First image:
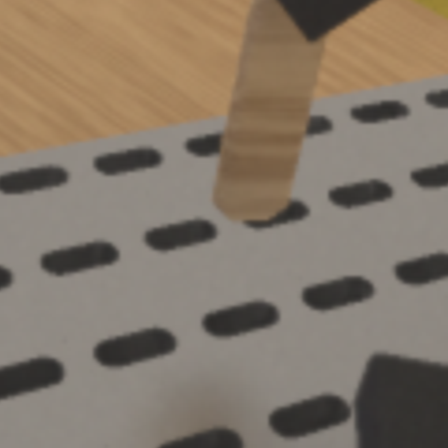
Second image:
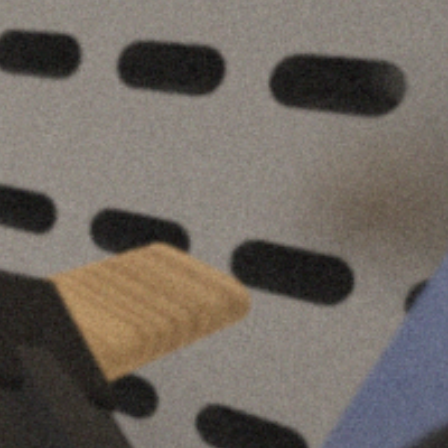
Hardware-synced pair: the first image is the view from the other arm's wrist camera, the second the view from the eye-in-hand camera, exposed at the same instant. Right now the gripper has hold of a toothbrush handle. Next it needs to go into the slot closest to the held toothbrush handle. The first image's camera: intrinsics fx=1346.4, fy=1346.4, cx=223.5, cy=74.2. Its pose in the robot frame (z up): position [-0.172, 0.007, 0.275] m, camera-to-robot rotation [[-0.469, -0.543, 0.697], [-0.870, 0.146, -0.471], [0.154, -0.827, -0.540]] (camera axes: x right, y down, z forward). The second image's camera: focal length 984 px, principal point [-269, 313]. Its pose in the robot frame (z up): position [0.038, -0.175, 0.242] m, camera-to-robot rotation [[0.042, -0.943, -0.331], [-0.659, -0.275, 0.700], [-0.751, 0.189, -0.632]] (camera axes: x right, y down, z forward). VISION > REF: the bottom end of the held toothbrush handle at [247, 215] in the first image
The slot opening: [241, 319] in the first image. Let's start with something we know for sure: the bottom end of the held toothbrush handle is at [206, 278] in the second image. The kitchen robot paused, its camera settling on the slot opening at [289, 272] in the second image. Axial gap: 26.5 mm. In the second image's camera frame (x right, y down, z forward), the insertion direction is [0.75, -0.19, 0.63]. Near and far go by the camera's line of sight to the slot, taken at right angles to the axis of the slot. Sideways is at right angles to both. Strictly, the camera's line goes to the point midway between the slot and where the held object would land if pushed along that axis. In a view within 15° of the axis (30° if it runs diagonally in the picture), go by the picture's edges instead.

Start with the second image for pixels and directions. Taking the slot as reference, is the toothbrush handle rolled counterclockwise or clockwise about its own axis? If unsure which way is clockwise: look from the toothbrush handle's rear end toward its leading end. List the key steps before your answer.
Across its leading end, its midline runs from [175, 261] to [238, 295]
Matched to the slot, that would run from [172, 269] to [241, 286]
So it's rolled about 15° clockwise
Answer: clockwise

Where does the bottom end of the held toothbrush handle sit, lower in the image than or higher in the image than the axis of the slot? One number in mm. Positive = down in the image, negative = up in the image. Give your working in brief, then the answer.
Leading end at [206, 278], slot at [289, 272]
Gap along the axis ≈ 26.5 mm
Pushed straight in, it lands at [282, 249]
Its miss has a component of 23.6 px up in the image
Scale that way ≈ 6.51 px/mm
Offset = 23.6 / 6.51 = 3.6 mm
Answer: -3.6

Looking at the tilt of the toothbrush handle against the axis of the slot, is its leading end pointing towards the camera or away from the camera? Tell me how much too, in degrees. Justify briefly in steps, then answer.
Leading end at [206, 278]
20 mm back along its center line: [135, 304]
If it were straight, that would be at [135, 304]
The difference has a component of 0.0 px away from the camera
At about 7.4 px/mm, that's 0.0 / 7.4 = 0.0 mm
Its rear end leans asin(0.0 / 20) = 0° that way
Answer: 0°
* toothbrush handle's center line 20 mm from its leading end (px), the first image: [264, 136]
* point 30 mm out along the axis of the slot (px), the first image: [265, 210]
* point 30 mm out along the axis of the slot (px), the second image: [203, 307]
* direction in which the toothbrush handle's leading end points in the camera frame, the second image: [0.75, -0.19, 0.63]
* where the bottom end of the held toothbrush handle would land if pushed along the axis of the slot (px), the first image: [226, 311]
